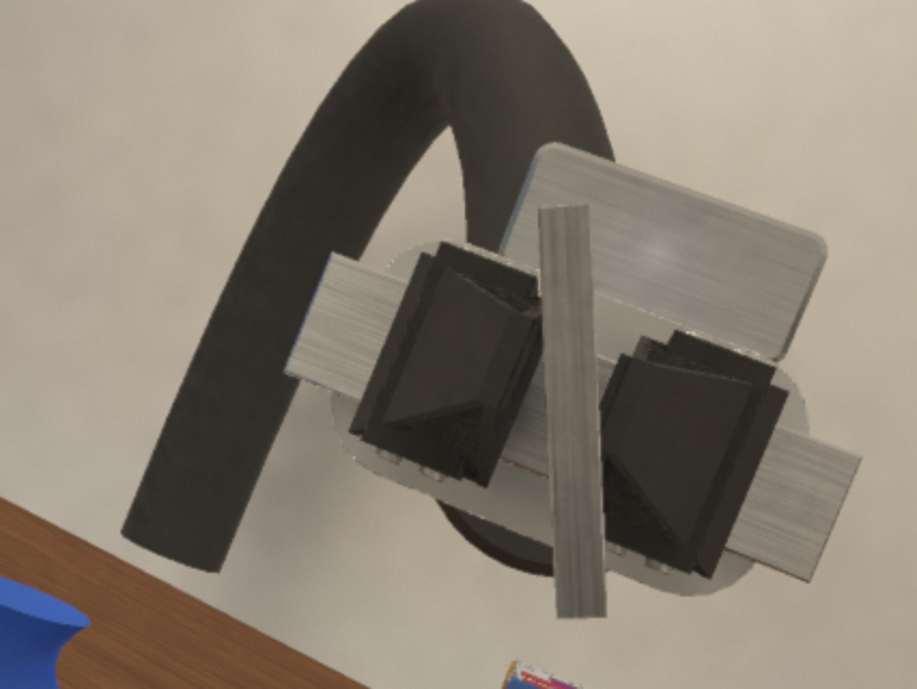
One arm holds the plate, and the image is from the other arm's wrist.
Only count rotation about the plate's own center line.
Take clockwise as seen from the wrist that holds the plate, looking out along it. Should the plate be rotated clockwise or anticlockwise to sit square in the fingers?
Anticlockwise

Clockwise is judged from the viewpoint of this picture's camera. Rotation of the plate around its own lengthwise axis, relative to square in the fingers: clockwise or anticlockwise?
Anticlockwise

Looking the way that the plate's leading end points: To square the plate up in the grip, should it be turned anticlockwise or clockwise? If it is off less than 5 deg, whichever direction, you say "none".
Anticlockwise

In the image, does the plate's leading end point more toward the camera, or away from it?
Toward
